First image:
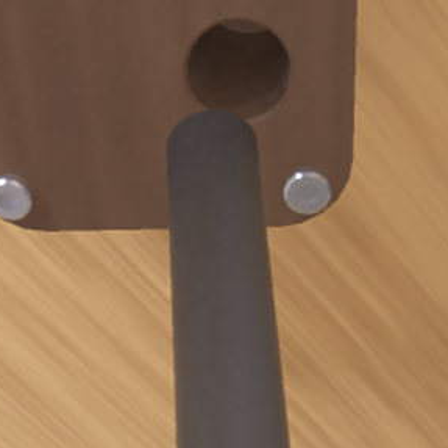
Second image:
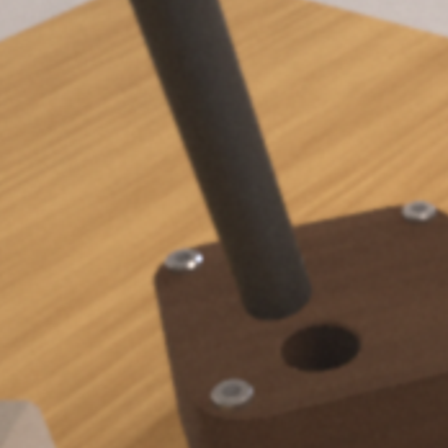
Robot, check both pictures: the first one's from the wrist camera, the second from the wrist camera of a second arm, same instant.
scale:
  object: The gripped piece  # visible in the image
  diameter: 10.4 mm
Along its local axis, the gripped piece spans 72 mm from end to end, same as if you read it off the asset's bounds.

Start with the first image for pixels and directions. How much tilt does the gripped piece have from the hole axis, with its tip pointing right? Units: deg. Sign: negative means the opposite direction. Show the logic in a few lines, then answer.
Tip at (211, 148)
30 mm back along its center line: (225, 340)
If it were straight, that would be at (190, 300)
The difference has a component of 40.3 px right
At about 10.36 px/mm, that's 40.3 / 10.36 = 3.9 mm
Its back end leans asin(3.9 / 30) = 7° that way, so its tip points left
=> -7
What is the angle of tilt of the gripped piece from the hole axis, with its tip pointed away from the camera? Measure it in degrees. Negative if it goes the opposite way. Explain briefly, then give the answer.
If it were straight, the gripped piece would be seen about 28° from end-on
It's seen about 37° from end-on
Its back end leans 37 - 28 = 9° away from the camera, so its tip points toward the camera
=> -9
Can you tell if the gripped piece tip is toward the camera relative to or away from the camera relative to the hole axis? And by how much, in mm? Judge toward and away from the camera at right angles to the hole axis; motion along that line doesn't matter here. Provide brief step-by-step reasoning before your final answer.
The first image: tip at (211, 148), hole at (238, 73)
The second image: tip at (277, 296), hole at (320, 345)
Let g be the gap along the axis, d the offset away from the first image's camera, and s the offset to the right in the first image
s ≈ -1.9 mm
In the first image it looks 8.3 mm out along the axis: 0.41 g + 0.91 d + 0.01 s = 8.3
In the second image it looks 8.0 mm out along the axis: 0.8 g - 0.01 d - 0.59 s = 8.0
Solving: g = 8.7 mm, d = 5.2 mm
=> Away, 5.2 mm
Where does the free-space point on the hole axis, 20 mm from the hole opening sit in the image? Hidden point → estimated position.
(228, 157)
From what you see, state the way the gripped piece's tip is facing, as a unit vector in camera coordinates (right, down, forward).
[-0.03, -0.79, 0.61]
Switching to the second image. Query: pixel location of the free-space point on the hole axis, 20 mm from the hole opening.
(307, 233)
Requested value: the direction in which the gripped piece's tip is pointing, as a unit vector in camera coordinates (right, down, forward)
[0.11, 0.71, 0.69]
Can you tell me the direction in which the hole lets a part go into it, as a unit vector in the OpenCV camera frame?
[-0.01, 0.82, 0.57]
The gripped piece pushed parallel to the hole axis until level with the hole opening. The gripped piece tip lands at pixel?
(283, 342)
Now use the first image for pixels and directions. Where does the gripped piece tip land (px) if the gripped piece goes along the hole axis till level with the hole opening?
(216, 113)
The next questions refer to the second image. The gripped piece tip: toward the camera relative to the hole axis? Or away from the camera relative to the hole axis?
Away
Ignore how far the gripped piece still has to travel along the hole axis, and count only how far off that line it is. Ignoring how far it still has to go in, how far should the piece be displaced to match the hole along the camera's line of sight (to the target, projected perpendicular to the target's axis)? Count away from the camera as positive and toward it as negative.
-1.8 mm
